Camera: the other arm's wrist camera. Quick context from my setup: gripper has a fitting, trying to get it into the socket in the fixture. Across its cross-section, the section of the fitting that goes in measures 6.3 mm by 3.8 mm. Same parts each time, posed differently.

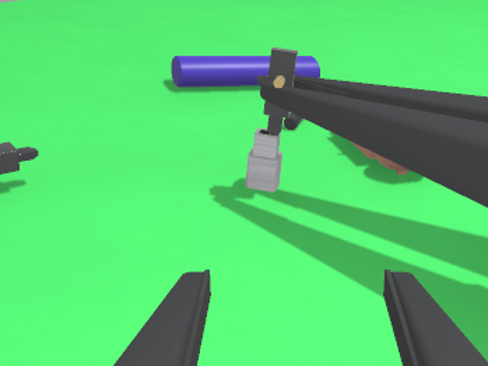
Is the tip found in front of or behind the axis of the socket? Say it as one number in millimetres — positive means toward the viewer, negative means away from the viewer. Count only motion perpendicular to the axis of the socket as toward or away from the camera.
6.5
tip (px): (273, 134)
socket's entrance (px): (267, 132)

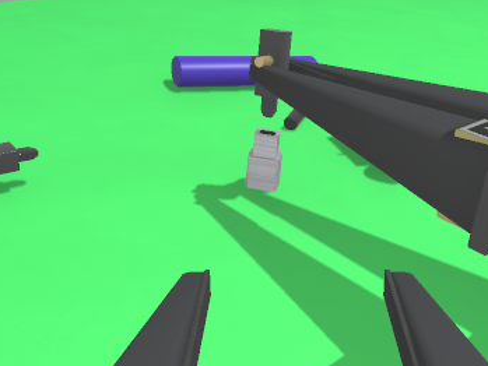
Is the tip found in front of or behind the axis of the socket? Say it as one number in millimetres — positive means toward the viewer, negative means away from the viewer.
6.2
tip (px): (268, 116)
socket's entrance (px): (267, 132)

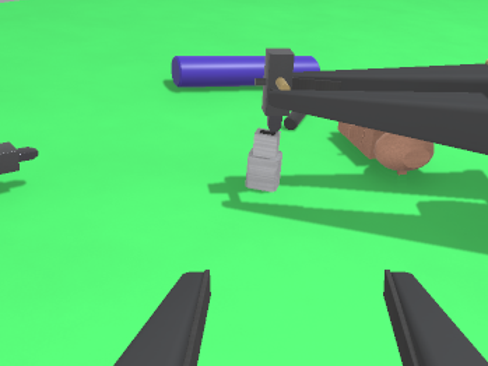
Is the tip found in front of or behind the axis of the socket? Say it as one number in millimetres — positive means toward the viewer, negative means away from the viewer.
-1.9
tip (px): (273, 131)
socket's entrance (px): (267, 132)
